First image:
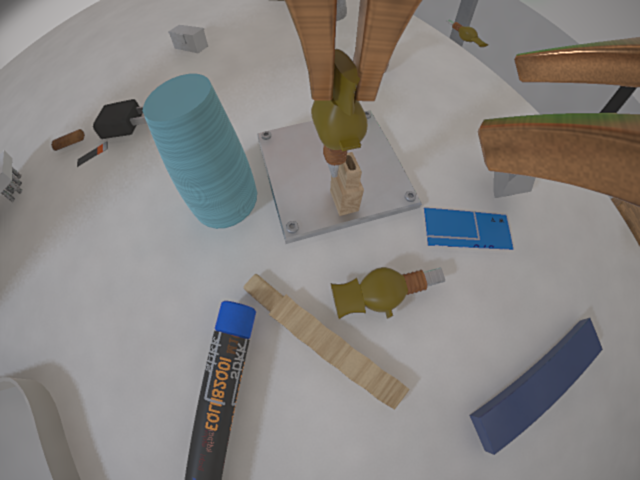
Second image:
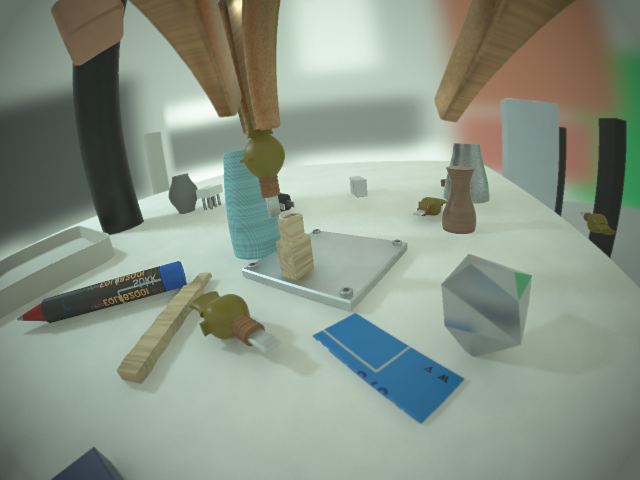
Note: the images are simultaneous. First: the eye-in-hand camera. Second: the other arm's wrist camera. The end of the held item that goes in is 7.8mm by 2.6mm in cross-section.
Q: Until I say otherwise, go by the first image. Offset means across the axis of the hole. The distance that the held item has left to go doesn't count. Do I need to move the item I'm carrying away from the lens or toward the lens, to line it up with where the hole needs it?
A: I need to move it away from the lens.
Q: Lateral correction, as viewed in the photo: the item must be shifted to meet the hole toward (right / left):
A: Right
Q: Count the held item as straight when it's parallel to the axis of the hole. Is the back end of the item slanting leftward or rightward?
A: It slants rightward.
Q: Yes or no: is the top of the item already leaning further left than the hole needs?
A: no
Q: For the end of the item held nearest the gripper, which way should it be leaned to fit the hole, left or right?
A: left
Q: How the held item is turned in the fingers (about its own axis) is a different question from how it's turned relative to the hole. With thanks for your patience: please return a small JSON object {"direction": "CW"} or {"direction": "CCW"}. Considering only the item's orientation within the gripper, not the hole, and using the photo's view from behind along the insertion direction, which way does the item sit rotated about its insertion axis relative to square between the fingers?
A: {"direction": "CCW"}
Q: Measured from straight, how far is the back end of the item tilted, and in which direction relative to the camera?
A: 3°, toward the camera
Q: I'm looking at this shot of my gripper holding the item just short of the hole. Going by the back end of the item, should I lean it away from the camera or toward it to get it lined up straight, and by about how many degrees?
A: Away from the camera, 3°
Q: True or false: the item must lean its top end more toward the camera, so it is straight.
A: False
